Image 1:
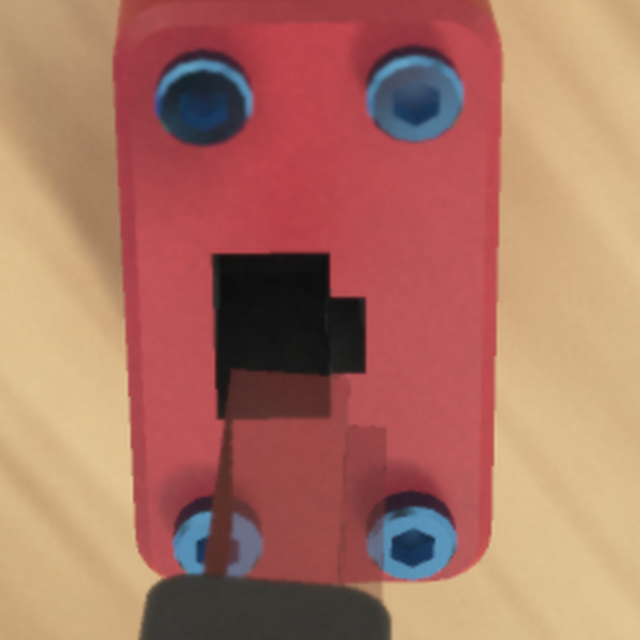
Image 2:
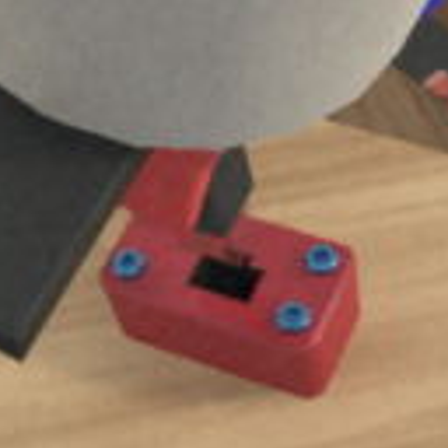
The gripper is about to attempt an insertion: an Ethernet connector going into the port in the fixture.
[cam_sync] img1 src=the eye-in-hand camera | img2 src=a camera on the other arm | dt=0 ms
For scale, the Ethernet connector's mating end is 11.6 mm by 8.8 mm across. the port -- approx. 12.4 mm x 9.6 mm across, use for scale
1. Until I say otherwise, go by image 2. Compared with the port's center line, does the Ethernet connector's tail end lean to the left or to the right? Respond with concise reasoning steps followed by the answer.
Tip at (218, 241)
10 mm back along its center line: (208, 213)
If it were straight, that would be at (209, 207)
The difference has a component of 2.0 px to the left
At about 6.17 px/mm, that's 2.0 / 6.17 = 0.3 mm
Its tail end leans asin(0.3 / 10) = 2° that way, so its tip points to the right
So: Left
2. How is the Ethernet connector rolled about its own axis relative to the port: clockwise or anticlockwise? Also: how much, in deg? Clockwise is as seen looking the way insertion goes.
1 deg clockwise
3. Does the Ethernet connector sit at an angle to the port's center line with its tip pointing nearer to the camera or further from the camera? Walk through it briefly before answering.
Tip at (218, 241)
10 mm back along its center line: (208, 213)
If it were straight, that would be at (209, 207)
The difference has a component of 5.1 px nearer to the camera
At about 4.93 px/mm, that's 5.1 / 4.93 = 1.0 mm
Its tail end leans asin(1.0 / 10) = 6° that way, so its tip points further from the camera
So: Further
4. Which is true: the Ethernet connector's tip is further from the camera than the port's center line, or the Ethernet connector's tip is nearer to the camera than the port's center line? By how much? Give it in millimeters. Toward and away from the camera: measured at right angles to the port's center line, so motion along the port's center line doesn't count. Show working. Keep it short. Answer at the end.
Image 2: tip at (218, 241), port at (225, 277)
Image 1: tip at (289, 452), port at (272, 337)
Let g be the gap along the axis, d the offset away from image 2's camera, and s the offset to the right in image 2
s ≈ 0.4 mm
In image 2 it looks 6.2 mm out along the axis: 0.55 g + 0.83 d = 6.2
In image 1 it looks 6.2 mm out along the axis: 0.61 g - 0.48 d + 0.63 s = 6.2
Solving: g = 10.3 mm, d = 0.7 mm
So: 0.7 mm further
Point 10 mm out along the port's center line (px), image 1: (276, 451)
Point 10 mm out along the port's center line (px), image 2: (216, 246)
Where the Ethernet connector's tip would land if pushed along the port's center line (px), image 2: (227, 273)
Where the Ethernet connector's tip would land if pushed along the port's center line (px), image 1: (285, 336)
